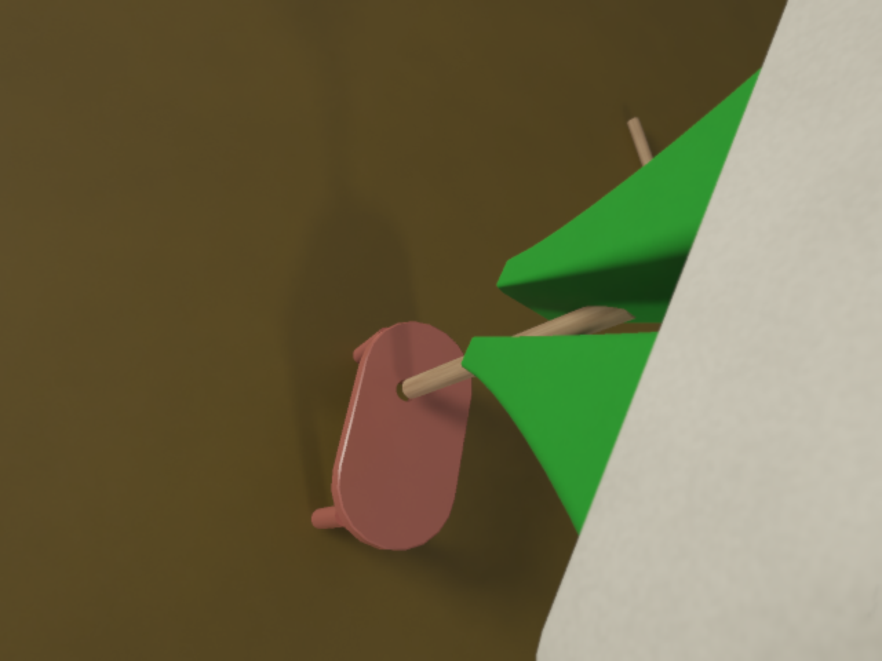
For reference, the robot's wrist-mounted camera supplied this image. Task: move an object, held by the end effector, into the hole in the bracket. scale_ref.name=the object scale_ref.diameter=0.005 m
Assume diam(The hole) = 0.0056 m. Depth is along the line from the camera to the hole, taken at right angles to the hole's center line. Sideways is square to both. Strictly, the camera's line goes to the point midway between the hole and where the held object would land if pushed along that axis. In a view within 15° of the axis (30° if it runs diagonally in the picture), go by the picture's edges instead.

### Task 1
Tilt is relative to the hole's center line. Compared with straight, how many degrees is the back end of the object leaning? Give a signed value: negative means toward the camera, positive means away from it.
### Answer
+10.2°
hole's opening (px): [406, 390]
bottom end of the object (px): [410, 388]
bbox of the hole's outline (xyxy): [396, 379, 416, 401]
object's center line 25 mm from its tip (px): [478, 362]
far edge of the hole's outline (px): [415, 385]
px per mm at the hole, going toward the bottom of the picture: 4.1
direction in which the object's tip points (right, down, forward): [-0.61, 0.30, 0.73]
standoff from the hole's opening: 2 mm
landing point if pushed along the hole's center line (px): [407, 390]
